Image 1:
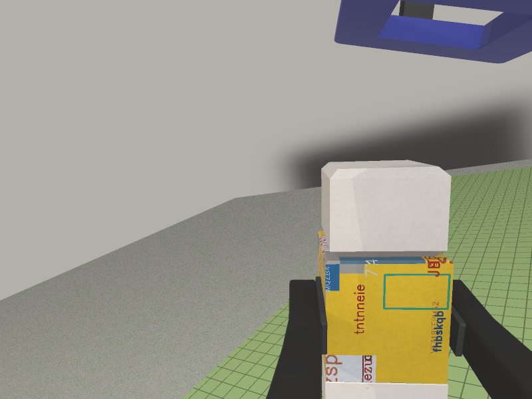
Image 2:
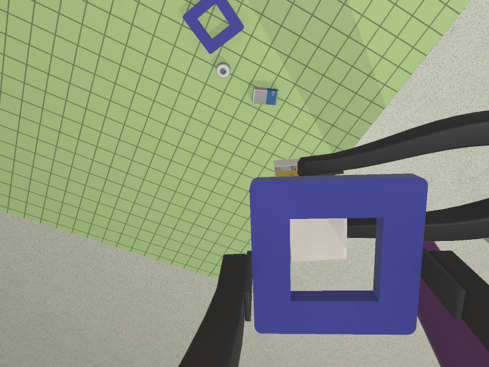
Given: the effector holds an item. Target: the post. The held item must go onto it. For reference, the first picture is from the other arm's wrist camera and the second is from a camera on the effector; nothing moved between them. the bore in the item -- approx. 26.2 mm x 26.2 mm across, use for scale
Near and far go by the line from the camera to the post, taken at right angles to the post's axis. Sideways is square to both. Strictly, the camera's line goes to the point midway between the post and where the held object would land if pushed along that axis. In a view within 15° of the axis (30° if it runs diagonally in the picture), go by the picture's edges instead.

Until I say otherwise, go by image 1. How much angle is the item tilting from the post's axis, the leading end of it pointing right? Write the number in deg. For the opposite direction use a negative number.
-10
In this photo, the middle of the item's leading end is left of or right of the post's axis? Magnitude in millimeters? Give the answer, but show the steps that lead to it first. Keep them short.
Leading end at x=444, y=28, post at x=376, y=164
Gap along the axis ≈ 30.9 mm
Pushed straight on, it lands at x=437, y=162
Its miss has a component of 61.0 px right
Scale that way ≈ 4.34 px/mm
Offset = 61.0 / 4.34 = 14.1 mm
So: right, 14.1 mm
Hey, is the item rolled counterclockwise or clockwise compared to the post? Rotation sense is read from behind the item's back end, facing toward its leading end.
clockwise
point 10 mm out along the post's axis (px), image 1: x=377, y=122
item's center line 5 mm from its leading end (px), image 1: x=449, y=5
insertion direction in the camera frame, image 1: [0.03, 0.99, 0.17]
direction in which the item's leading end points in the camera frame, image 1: [-0.15, 0.97, 0.17]
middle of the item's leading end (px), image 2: x=331, y=252
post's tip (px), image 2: x=316, y=238
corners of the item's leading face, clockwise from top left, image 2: x=250, y=177, x=419, y=172, x=407, y=322, x=255, y=321
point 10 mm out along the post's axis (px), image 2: x=320, y=252
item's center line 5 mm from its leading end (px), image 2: x=334, y=259
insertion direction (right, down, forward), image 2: [0.04, -0.40, 0.92]
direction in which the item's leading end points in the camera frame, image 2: [0.06, -0.22, 0.97]
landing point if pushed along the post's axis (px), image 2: x=315, y=206
